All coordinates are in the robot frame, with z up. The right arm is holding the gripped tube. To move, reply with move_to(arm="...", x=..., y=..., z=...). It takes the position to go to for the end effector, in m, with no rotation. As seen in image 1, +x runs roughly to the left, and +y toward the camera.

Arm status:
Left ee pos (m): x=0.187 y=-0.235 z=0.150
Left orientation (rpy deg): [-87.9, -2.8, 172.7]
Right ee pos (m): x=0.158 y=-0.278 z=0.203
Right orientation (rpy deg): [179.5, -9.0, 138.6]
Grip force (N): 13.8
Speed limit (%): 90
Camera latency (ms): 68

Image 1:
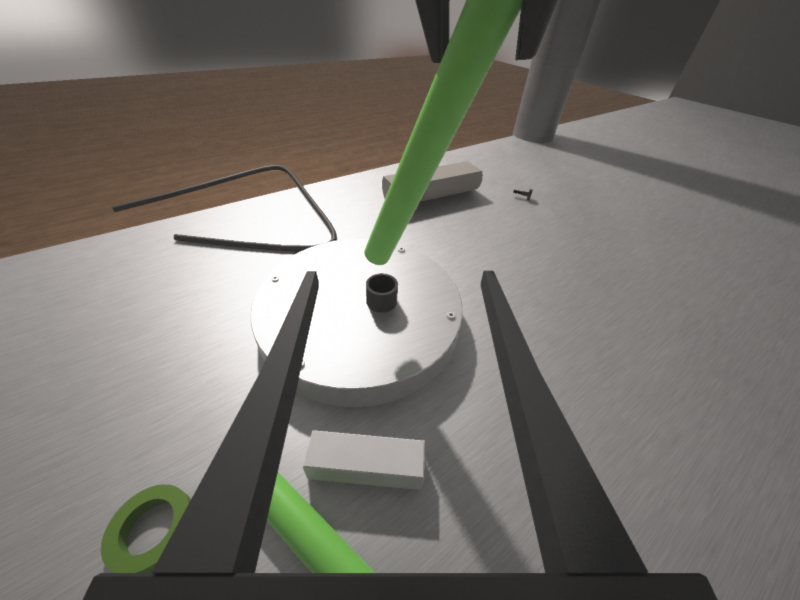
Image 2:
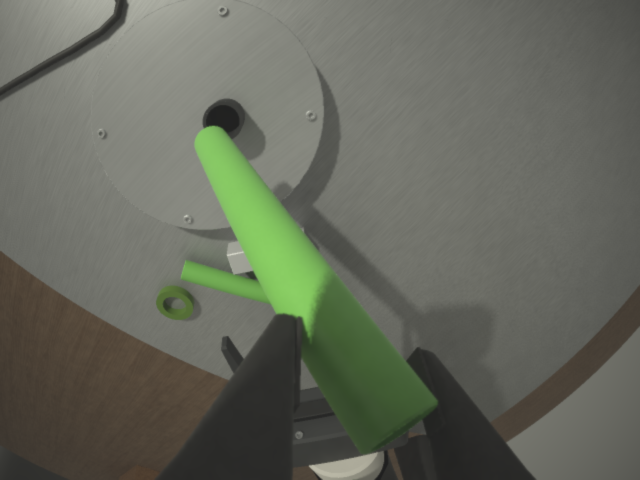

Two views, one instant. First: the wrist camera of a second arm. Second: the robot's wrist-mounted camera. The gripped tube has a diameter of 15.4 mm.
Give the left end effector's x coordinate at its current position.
0.187
